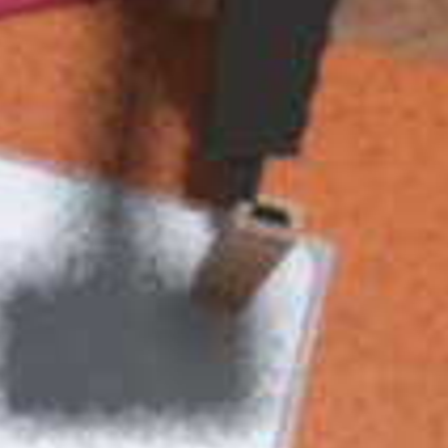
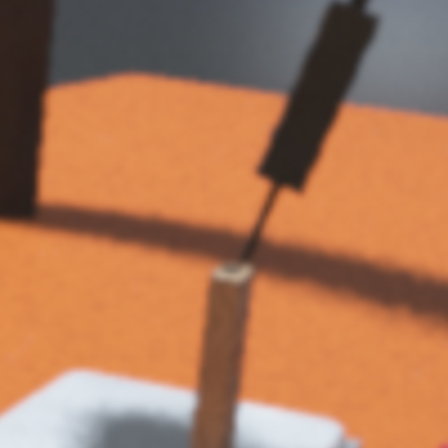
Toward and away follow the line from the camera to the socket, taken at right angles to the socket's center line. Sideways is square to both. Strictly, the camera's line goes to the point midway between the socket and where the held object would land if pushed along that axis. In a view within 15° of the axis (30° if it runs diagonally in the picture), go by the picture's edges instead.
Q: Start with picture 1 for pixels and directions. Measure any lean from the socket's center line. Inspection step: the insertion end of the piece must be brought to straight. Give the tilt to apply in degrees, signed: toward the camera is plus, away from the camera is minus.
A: -12°
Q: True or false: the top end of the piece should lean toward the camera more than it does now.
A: True
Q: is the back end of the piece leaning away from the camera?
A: yes
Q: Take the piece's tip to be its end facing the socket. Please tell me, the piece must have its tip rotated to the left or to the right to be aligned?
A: To the left.
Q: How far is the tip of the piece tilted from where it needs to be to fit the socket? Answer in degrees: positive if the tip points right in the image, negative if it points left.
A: +13°
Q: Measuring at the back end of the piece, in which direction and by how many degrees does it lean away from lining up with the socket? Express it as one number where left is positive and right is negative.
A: +13°
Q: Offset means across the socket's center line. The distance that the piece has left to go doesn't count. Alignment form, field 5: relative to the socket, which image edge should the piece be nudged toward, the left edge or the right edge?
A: Right edge
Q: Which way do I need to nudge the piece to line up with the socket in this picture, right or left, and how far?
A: Right, 4.9 mm
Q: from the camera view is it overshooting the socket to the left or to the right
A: to the left
